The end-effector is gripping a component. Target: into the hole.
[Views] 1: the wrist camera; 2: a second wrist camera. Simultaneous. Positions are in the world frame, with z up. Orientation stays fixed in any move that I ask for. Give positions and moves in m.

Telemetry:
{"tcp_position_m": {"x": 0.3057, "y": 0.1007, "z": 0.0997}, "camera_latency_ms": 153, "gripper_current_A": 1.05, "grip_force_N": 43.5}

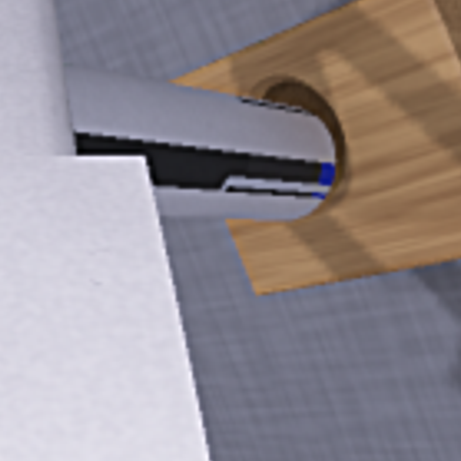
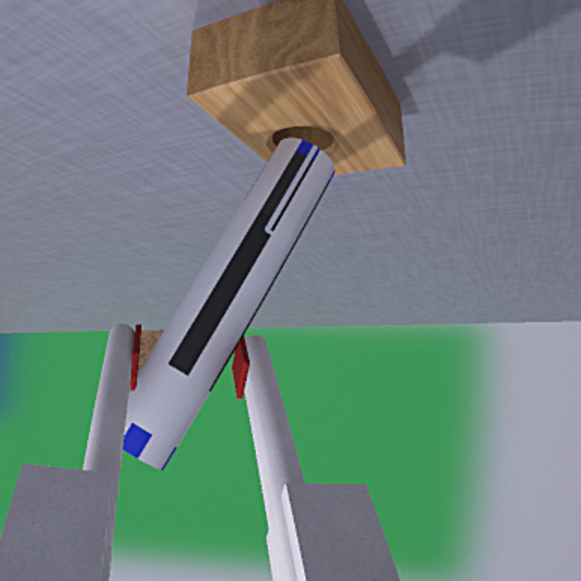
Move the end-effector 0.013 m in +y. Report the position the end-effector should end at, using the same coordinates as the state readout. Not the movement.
{"x": 0.3057, "y": 0.1137, "z": 0.0997}

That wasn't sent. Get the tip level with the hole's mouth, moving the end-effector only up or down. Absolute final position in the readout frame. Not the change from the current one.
{"x": 0.3057, "y": 0.1007, "z": 0.0915}
